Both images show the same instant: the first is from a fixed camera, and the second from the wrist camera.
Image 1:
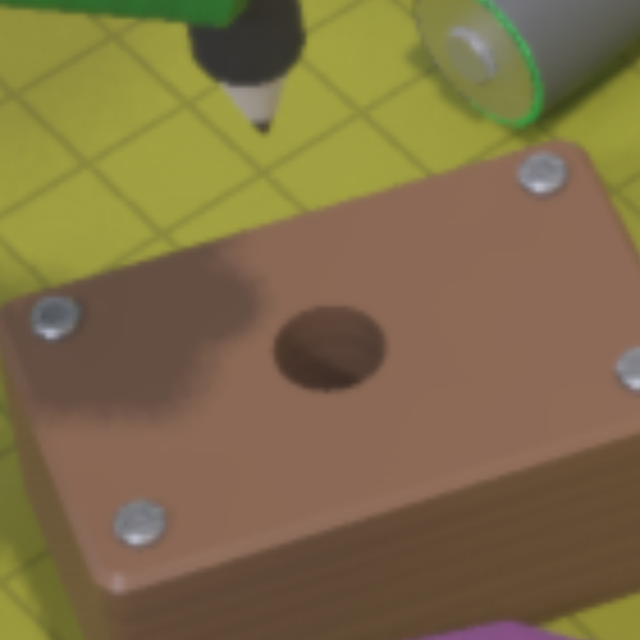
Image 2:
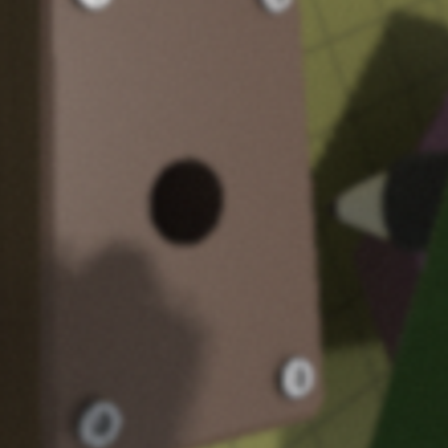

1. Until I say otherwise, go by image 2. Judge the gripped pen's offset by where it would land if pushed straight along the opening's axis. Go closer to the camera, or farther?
Farther.
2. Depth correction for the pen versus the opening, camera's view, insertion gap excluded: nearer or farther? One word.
farther
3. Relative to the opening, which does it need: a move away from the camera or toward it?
away
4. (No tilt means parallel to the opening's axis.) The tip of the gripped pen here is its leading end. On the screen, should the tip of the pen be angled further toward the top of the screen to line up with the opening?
No
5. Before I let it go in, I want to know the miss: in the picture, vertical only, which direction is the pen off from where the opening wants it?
Down
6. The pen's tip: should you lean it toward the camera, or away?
away
